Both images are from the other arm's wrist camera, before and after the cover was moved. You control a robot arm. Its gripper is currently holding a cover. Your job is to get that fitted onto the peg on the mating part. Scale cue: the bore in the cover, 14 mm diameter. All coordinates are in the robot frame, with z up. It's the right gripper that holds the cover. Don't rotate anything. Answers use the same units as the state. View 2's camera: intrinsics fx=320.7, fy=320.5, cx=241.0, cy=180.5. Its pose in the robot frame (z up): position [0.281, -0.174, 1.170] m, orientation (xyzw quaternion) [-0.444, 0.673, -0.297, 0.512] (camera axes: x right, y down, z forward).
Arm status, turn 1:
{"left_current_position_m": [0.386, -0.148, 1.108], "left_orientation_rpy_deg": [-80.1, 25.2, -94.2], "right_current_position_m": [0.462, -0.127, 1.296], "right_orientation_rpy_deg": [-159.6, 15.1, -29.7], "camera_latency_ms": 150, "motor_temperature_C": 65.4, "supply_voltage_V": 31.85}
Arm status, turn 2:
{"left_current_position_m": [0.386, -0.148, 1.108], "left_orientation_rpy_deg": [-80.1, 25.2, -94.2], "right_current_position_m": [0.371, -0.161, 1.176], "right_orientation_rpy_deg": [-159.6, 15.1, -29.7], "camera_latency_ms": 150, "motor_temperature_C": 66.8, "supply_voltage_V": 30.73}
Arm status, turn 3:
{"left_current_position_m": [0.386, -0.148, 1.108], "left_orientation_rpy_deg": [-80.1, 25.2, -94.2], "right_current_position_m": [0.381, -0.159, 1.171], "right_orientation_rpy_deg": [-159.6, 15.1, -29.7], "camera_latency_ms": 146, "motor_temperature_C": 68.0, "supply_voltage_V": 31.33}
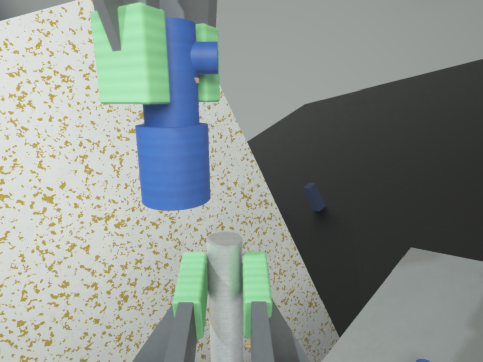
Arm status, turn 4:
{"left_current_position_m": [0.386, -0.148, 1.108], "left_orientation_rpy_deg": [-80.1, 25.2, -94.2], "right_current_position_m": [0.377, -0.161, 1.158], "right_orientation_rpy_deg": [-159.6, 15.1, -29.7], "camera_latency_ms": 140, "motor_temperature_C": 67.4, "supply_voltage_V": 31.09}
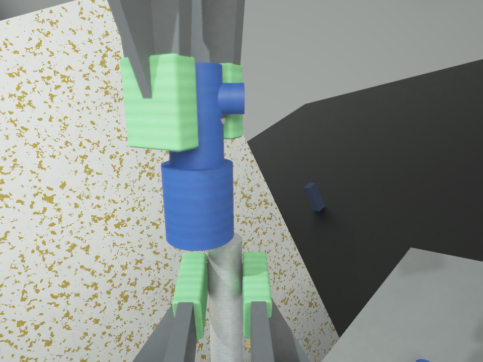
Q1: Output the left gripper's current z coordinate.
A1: 1.108
